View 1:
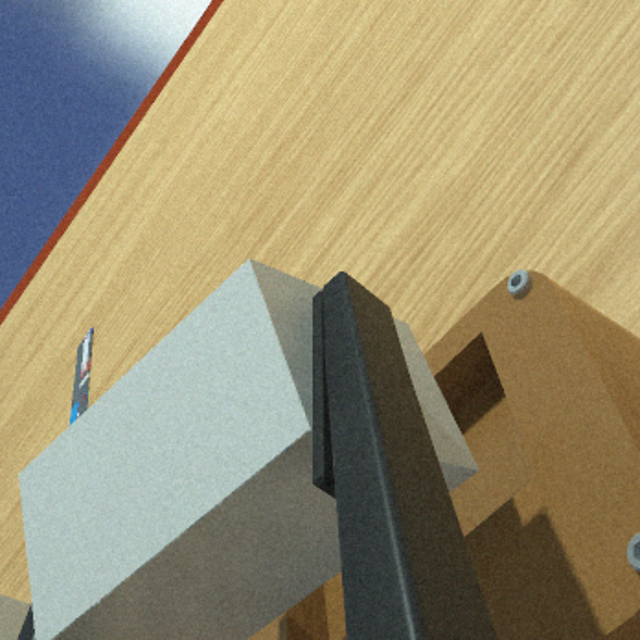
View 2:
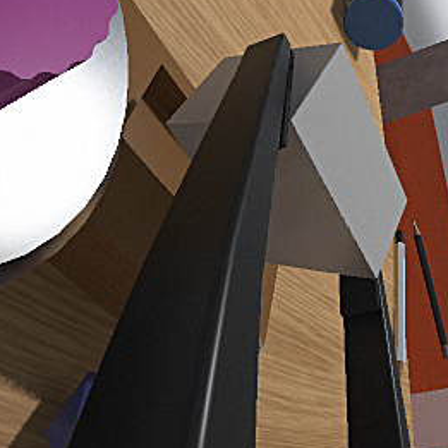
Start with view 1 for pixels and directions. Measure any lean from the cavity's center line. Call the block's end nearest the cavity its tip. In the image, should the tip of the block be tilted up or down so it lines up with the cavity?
down
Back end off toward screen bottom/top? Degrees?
Toward screen bottom, 9°
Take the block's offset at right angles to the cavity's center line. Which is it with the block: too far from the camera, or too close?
Too close to the camera, 2.9 mm.
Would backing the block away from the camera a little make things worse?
No
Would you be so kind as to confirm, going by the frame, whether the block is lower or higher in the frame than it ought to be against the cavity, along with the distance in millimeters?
Lower, 2.4 mm
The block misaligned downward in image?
Yes
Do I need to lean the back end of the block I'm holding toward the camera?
No.
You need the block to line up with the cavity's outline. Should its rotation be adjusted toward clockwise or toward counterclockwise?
It should be adjusted toward counterclockwise.
